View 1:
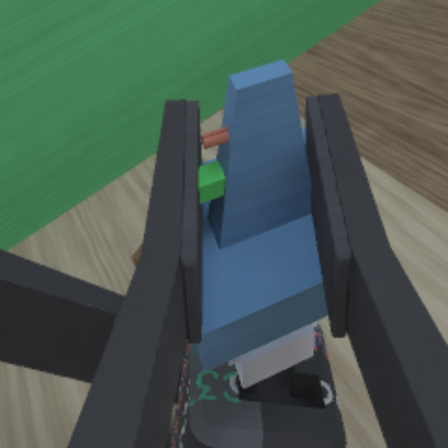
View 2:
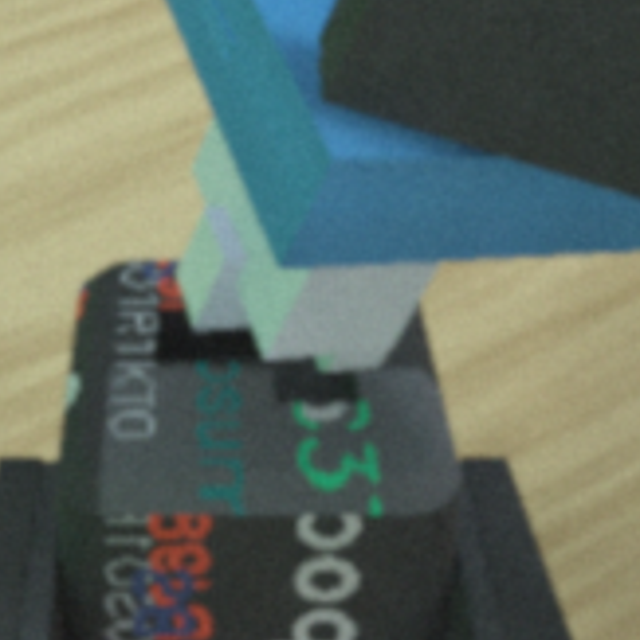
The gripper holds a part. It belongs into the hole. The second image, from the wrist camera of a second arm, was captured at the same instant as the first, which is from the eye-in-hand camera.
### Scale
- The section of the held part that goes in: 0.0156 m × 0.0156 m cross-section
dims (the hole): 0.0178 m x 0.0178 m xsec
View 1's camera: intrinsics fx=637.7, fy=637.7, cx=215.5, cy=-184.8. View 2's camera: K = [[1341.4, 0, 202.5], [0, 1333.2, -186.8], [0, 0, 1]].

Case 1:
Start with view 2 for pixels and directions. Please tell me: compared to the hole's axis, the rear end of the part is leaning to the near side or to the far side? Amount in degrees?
Near side, 10°
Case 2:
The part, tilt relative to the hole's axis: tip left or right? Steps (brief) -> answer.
Tip at (264, 299)
20 mm back along its center line: (345, 134)
If it were straight, that would be at (268, 96)
The difference has a component of 76.9 px right
At about 12.43 px/mm, that's 76.9 / 12.43 = 6.2 mm
Its rear end leans asin(6.2 / 20) = 18° that way, so its tip points left
=> Left
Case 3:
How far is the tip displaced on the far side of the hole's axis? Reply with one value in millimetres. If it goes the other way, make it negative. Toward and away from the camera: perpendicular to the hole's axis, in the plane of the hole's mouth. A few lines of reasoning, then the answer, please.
View 2: tip at (264, 299), hole at (252, 333)
View 1: tip at (263, 333), hole at (276, 363)
Let g be the gap along the axis, d the offset away from view 2's camera, and s the offset to the right in view 2
s ≈ 1.0 mm
In view 2 it looks 2.8 mm out along the axis: 0.77 g + 0.64 d = 2.8
In view 1 it looks -3.8 mm across the axis (right is positive): 0.98 d + 0.21 s = -3.8
Solving: g = 7.0 mm, d = -4.1 mm
=> -4.1
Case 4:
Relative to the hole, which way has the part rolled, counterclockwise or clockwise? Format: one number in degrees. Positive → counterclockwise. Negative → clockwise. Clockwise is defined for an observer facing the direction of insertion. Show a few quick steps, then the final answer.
Across its tip, its midline runs from (186, 303) to (338, 295)
Matched to the hole, that would run from (182, 279) to (344, 318)
So it's rolled about 20° counterclockwise
=> 20
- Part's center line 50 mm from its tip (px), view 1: (261, 160)
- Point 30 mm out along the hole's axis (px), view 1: (298, 230)
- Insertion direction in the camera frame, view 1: [-0.15, 0.99, 0.06]
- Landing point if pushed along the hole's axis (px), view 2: (262, 365)
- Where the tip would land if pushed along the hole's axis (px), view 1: (258, 364)
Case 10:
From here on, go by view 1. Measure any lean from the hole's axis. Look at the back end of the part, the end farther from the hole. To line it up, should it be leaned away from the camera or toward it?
Away
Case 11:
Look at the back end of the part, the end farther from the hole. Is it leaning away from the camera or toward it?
Toward it
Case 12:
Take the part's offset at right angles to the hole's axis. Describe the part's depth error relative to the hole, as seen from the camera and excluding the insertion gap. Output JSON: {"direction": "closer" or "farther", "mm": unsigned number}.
{"direction": "closer", "mm": 1.8}
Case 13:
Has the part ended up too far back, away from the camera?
No
